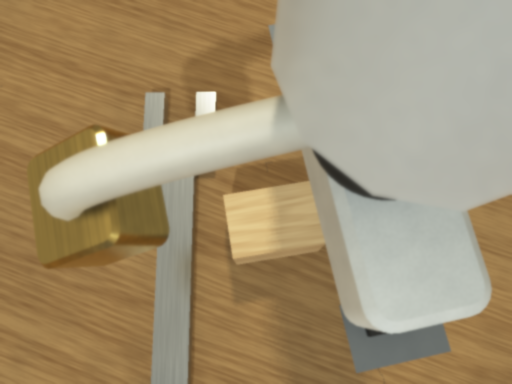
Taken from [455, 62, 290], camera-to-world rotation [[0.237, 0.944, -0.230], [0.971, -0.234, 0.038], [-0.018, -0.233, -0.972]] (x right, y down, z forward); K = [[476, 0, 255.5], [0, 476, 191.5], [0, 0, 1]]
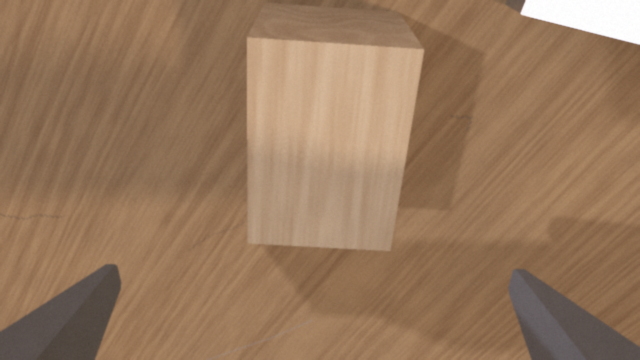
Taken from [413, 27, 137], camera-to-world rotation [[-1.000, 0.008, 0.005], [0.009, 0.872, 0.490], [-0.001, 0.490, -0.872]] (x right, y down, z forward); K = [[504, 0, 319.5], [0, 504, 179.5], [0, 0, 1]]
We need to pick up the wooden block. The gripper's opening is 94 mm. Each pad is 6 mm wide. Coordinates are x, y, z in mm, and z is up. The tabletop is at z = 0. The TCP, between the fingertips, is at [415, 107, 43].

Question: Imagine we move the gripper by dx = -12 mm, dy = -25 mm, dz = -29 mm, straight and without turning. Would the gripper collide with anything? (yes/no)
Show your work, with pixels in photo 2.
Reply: Path of the gripper's tip: [315, 276] to [360, 133]
Height above the table: 43 mm to 14 mm
Nothing is in the way.
Answer: no

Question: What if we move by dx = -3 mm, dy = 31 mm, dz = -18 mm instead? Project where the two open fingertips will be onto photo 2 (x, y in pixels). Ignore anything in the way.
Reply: [170, 316] and [482, 319]

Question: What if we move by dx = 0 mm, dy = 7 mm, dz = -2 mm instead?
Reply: [128, 291] and [503, 295]

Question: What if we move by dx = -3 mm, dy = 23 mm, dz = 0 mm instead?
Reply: [147, 341] and [506, 345]

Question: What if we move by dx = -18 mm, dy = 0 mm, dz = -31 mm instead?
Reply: [217, 205] and [537, 209]
